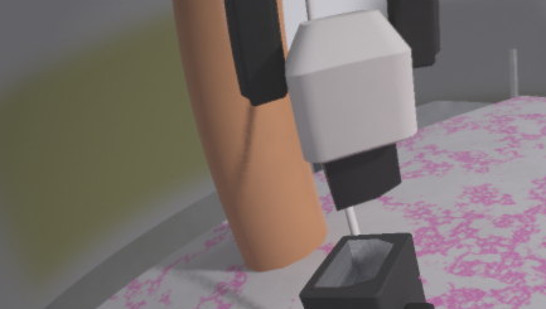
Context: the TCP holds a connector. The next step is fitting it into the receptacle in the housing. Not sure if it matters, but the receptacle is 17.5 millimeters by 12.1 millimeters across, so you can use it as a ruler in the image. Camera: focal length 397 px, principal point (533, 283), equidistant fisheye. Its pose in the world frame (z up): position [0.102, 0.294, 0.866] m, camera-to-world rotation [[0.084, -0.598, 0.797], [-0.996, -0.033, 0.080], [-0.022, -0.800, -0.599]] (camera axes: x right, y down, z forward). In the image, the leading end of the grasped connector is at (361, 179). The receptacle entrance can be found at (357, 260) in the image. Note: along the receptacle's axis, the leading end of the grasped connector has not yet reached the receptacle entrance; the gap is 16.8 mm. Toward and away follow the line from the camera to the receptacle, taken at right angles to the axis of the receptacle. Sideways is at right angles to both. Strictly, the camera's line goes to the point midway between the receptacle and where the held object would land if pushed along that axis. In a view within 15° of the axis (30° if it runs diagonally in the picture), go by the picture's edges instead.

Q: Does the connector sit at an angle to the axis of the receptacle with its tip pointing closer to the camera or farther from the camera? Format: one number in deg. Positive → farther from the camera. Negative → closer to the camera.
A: 8
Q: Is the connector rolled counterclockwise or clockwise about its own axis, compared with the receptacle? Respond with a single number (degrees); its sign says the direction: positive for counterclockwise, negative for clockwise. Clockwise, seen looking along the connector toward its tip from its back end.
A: 33
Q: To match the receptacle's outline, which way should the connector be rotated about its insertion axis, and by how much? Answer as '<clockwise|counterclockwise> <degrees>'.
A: clockwise 33
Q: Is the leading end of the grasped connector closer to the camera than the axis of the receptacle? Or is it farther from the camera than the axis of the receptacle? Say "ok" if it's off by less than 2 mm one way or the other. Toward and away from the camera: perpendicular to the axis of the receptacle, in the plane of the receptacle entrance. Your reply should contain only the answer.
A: Closer
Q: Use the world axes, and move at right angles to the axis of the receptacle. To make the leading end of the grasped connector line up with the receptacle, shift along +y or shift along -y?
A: +y
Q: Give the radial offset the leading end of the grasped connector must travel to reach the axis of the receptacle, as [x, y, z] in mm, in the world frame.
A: [-0.1, 5.1, 0.0]
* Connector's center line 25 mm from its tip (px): (338, 38)
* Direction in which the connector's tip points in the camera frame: [-0.04, 0.73, 0.68]
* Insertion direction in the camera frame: [0.02, 0.81, 0.58]
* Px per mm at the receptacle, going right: 4.9
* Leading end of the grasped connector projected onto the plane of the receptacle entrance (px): (380, 260)
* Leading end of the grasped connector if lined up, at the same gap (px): (337, 182)
